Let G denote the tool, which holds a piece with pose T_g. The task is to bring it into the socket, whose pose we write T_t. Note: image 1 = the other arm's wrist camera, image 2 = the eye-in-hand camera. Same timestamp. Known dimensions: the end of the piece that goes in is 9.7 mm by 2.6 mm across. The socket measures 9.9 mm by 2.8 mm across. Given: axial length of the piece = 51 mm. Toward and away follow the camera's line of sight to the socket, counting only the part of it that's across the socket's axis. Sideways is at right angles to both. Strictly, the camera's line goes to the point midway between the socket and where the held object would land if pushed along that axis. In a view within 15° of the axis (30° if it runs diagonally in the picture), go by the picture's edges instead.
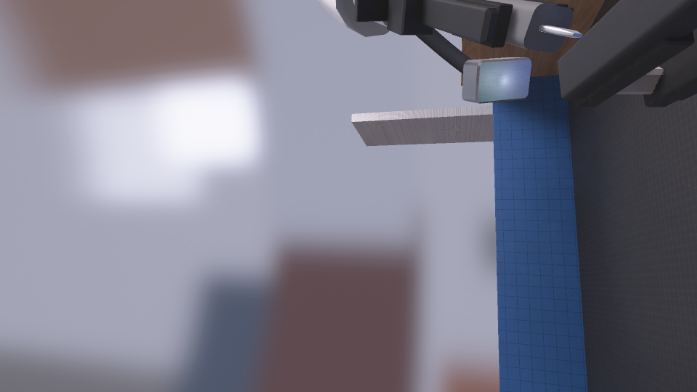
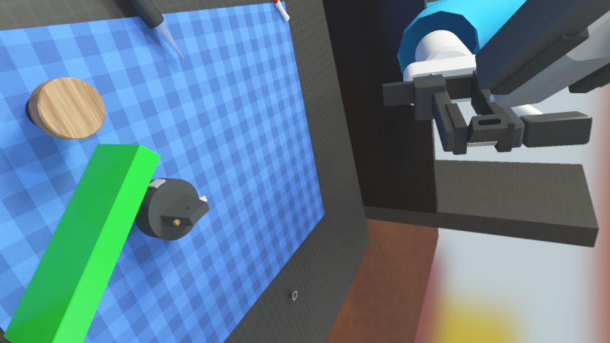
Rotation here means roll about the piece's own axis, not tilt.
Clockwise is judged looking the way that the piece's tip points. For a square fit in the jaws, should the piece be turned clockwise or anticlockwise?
clockwise
